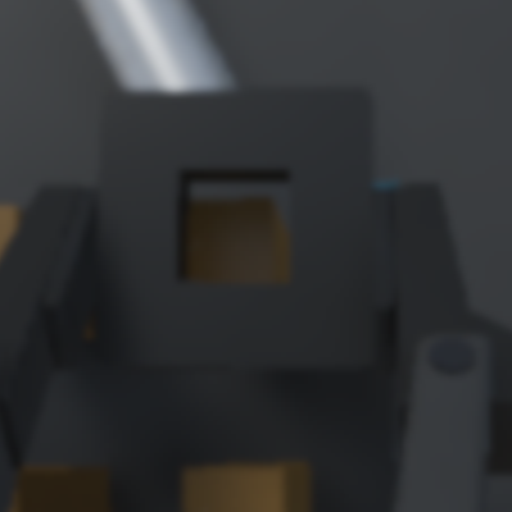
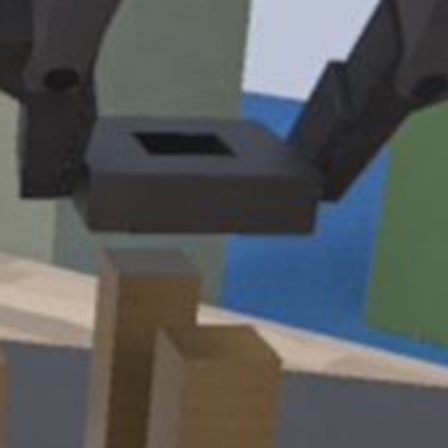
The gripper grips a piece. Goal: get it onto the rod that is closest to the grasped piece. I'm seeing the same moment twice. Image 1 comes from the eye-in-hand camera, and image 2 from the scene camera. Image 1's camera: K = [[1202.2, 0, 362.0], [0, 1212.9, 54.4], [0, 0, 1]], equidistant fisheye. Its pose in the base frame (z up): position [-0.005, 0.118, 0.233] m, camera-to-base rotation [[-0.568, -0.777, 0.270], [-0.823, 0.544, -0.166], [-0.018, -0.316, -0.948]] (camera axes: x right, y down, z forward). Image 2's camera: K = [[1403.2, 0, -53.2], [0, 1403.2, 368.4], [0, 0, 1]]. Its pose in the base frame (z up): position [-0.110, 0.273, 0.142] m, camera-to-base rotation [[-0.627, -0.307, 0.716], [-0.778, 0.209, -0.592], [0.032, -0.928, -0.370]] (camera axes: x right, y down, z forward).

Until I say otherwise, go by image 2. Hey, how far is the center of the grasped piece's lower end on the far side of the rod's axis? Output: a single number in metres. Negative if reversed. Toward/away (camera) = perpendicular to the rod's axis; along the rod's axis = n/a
0.0006

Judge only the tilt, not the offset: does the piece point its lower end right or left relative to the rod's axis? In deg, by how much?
left, 1°

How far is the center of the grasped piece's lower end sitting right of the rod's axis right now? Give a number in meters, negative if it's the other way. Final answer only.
0.0032

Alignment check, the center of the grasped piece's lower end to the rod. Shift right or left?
left

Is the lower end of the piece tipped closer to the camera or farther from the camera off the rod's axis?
farther
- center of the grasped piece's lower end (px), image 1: (241, 235)
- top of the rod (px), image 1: (225, 246)
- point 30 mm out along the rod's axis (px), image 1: (189, 199)
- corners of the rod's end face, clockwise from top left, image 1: (176, 200), (272, 196), (275, 292), (178, 296)
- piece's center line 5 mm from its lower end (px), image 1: (237, 229)
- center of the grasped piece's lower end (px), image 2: (176, 200)
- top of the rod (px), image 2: (149, 259)
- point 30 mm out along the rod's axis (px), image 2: (167, 59)
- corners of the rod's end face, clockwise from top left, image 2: (99, 247), (178, 247), (202, 272), (118, 273)
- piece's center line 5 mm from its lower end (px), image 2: (180, 167)
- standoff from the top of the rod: 0.0093 m
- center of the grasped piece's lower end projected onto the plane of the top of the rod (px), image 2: (171, 260)
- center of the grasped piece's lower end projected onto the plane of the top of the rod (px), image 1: (250, 247)
